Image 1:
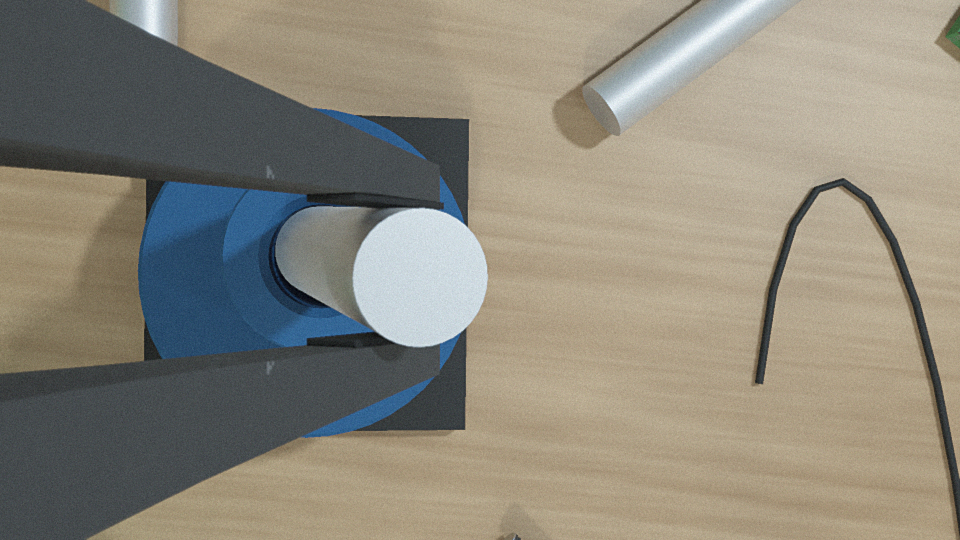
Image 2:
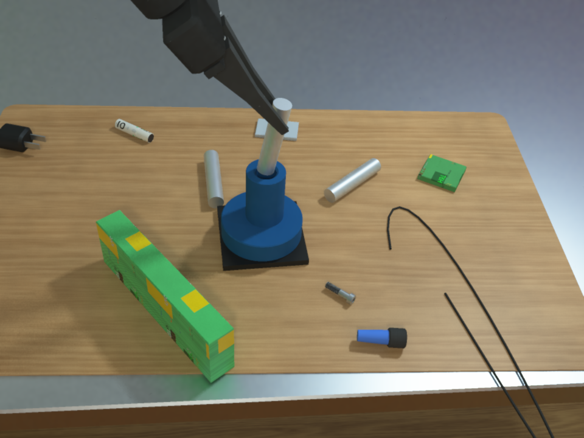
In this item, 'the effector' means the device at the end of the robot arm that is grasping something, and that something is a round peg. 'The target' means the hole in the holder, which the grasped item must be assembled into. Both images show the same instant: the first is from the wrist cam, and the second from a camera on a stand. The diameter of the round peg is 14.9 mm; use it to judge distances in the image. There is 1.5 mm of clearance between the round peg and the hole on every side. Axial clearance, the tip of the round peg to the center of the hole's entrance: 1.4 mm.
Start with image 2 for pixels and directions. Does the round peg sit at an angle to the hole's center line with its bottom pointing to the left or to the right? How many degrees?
10° left
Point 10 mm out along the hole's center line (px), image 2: (266, 161)
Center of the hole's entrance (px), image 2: (266, 171)
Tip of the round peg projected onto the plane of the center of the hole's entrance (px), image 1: (319, 250)
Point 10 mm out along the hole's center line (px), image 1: (321, 255)
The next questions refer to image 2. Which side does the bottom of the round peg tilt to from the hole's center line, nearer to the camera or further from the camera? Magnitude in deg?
2° further
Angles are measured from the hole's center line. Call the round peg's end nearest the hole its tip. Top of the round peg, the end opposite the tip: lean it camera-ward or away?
Away
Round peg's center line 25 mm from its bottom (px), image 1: (346, 257)
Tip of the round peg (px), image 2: (265, 169)
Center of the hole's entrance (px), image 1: (321, 256)
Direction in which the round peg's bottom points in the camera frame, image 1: [-0.30, -0.06, 0.95]
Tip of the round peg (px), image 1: (319, 250)
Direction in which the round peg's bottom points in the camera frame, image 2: [-0.22, 0.67, 0.71]
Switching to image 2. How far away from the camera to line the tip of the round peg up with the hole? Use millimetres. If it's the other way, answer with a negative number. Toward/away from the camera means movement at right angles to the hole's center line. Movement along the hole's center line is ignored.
-1
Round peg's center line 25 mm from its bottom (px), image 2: (271, 146)
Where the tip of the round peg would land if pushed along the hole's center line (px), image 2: (265, 170)
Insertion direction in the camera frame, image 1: [-0.15, 0.00, 0.99]
